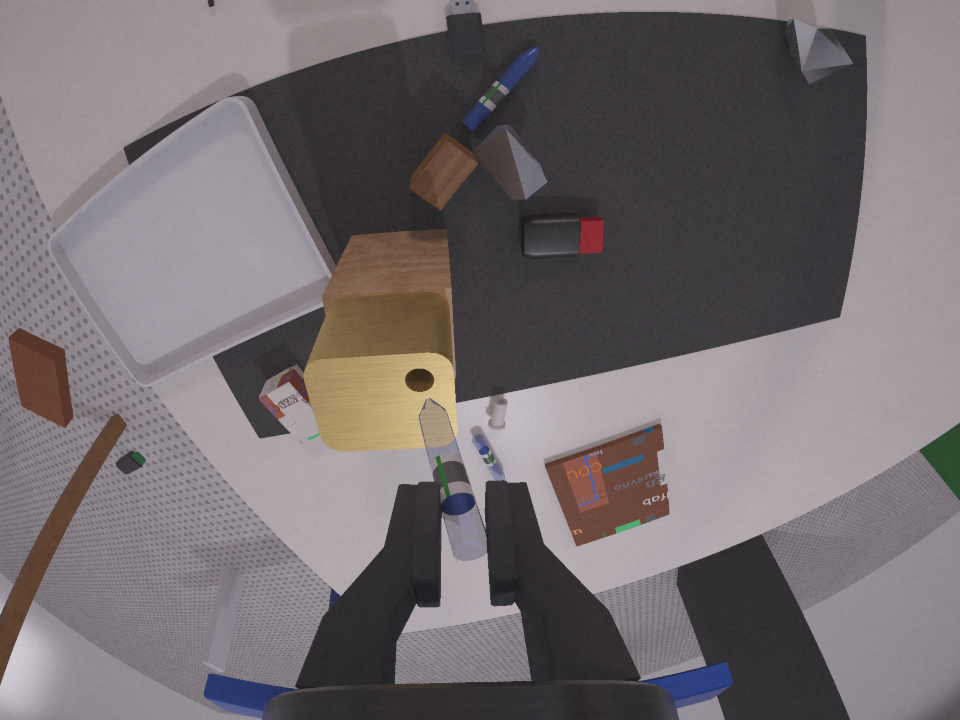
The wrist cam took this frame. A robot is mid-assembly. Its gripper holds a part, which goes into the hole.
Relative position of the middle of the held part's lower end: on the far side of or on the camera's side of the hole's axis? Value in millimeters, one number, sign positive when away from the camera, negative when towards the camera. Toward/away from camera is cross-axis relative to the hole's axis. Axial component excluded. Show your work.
Tip at (428, 400), hole at (419, 380)
Gap along the axis ≈ 14.6 mm
Pushed straight in, it lands at (428, 375)
Its miss has a component of 5.1 px towards the camera
Scale that way ≈ 2.21 px/mm
Offset = 5.1 / 2.21 = 2.3 mm
Final answer: -2.3
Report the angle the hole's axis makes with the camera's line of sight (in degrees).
36 degrees
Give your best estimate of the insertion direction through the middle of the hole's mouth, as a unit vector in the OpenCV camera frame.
[-0.09, -0.55, 0.83]
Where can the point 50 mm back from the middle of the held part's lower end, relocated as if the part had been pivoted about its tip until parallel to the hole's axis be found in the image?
(429, 520)
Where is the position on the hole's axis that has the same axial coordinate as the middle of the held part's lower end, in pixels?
(418, 405)
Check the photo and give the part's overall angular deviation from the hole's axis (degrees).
10 degrees
